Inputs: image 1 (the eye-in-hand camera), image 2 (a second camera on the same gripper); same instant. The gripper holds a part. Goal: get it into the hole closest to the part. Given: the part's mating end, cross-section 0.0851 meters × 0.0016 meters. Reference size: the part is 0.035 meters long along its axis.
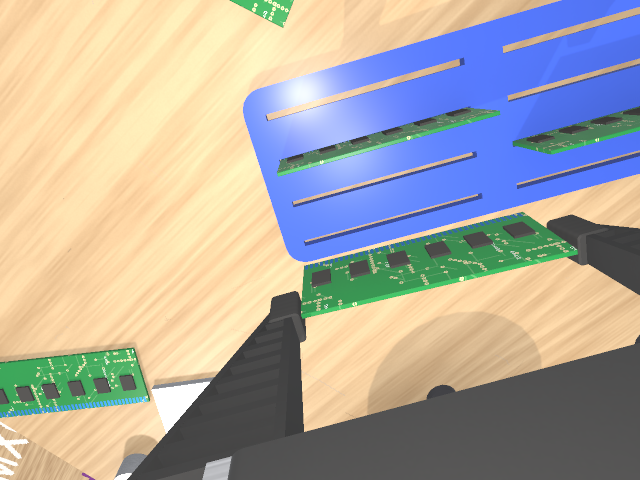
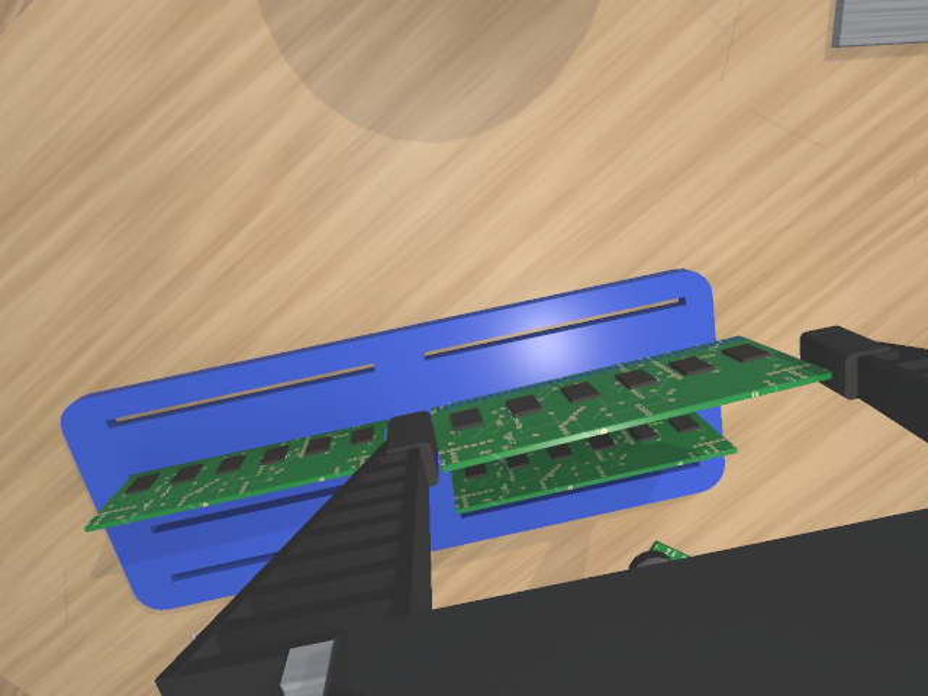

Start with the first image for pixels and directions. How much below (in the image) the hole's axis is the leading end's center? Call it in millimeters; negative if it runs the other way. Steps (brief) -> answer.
Leading end at (410, 241), hole at (392, 219)
Gap along the axis ≈ 36.4 mm
Pushed straight in, it lands at (391, 214)
Its miss has a component of 5.3 px toward the top of the picture
Scale that way ≈ 2.04 px/mm
Offset = 5.3 / 2.04 = 2.6 mm
Answer: -2.6

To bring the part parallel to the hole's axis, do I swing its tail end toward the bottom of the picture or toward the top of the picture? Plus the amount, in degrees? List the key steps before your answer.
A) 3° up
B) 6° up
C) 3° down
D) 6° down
Leading end at (410, 241)
30 mm back along its center line: (430, 277)
If it were straight, that would be at (434, 273)
The difference has a component of 4.4 px toward the bottom of the picture
At about 2.89 px/mm, that's 4.4 / 2.89 = 1.5 mm
Its tail end leans asin(1.5 / 30) = 3° that way, so its leading end points toward the top of the picture
Answer: A

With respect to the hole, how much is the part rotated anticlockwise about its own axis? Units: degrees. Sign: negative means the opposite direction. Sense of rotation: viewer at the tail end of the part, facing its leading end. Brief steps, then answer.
Across its leading end, its midline runs from (309, 266) to (517, 214)
Matched to the hole, that would run from (309, 265) to (517, 214)
So it's rolled about 0°
Answer: 0

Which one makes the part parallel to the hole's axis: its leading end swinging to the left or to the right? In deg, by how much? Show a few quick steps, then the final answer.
Leading end at (410, 241)
30 mm back along its center line: (430, 277)
If it were straight, that would be at (434, 273)
The difference has a component of 3.3 px to the left
At about 3.13 px/mm, that's 3.3 / 3.13 = 1.1 mm
Its tail end leans asin(1.1 / 30) = 2° that way, so its leading end points to the right
Answer: Left, 2°
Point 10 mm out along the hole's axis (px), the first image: (396, 226)
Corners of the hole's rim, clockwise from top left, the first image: (305, 240), (480, 193), (480, 198), (307, 245)
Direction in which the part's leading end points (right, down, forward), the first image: [0.00, -0.39, 0.92]
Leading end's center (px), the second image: (587, 373)
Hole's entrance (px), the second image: (555, 328)
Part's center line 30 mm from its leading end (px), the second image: (631, 413)
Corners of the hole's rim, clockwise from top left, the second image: (425, 352), (682, 297), (683, 305), (427, 360)
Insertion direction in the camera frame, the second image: [-0.08, -0.29, 0.95]
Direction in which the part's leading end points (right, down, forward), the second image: [-0.12, -0.24, 0.96]
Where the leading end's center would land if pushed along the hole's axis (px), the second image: (556, 336)
